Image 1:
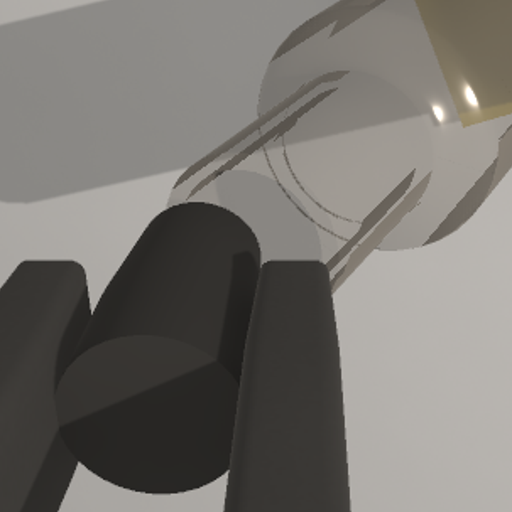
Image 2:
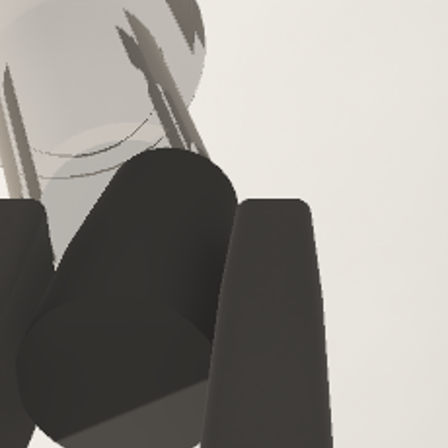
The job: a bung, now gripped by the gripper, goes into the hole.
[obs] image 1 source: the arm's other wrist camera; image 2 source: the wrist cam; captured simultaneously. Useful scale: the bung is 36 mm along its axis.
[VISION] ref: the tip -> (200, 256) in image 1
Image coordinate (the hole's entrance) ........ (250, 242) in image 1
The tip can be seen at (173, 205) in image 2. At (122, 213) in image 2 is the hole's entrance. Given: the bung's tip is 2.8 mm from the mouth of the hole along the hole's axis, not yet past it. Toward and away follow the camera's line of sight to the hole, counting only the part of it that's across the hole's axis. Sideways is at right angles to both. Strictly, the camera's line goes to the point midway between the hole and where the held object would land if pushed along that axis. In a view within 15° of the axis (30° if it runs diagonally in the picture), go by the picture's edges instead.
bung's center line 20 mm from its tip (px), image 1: (176, 338)
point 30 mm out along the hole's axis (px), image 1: (129, 348)
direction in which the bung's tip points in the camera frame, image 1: [0.00, -0.49, 0.87]
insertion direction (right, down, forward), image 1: [0.33, -0.41, 0.85]
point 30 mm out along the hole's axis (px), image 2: (173, 361)
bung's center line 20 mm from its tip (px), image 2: (146, 296)
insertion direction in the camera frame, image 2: [-0.33, -0.51, 0.79]
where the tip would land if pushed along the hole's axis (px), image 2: (168, 194)
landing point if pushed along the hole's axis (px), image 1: (211, 247)
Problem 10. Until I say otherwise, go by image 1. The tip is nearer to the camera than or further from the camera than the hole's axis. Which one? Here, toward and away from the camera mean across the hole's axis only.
further
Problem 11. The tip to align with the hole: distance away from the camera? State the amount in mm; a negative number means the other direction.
-5
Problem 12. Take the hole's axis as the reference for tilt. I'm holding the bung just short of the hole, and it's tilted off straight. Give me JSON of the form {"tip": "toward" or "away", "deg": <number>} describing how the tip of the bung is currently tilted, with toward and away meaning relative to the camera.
{"tip": "away", "deg": 12}
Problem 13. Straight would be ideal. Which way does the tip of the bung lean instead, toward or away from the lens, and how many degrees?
Away from the lens, 12°
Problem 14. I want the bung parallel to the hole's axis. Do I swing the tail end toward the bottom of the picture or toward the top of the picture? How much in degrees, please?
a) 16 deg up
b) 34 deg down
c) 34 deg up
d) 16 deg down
a
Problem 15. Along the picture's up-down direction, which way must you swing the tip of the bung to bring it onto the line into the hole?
Downward
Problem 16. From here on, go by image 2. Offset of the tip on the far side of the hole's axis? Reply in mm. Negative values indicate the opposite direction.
0
